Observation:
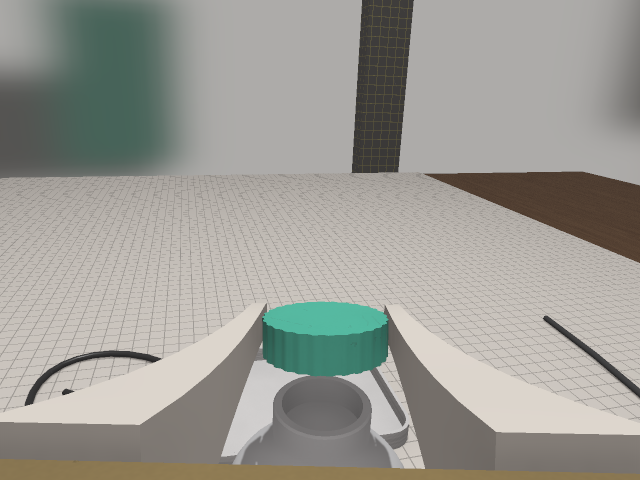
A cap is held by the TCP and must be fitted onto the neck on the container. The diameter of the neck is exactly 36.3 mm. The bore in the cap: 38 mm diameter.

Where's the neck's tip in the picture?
(322, 402)
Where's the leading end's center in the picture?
(325, 352)
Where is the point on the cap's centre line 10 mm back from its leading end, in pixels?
(325, 324)
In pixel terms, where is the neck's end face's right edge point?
(369, 405)
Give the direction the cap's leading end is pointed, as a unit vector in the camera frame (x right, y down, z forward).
[0.00, 1.00, 0.09]
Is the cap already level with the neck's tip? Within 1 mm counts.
no
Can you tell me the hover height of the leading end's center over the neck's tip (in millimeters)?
22.0
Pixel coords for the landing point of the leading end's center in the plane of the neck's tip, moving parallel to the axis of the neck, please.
(322, 404)
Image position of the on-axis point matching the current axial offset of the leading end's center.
(324, 350)
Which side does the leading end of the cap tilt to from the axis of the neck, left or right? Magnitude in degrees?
2 deg right
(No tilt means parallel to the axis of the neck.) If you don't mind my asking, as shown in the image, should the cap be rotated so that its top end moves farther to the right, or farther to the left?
Its top end should move 2° farther to the right.
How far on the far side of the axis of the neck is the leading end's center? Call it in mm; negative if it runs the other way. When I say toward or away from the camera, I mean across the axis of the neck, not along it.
-1.2
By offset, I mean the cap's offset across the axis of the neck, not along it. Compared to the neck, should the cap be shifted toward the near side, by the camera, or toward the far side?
Toward the far side, 1.2 mm.
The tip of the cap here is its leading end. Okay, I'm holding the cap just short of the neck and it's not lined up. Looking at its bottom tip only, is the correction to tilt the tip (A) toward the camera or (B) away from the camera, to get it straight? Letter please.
B
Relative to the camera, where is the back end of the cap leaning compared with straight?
Away from the camera
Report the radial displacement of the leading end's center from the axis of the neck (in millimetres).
1.2
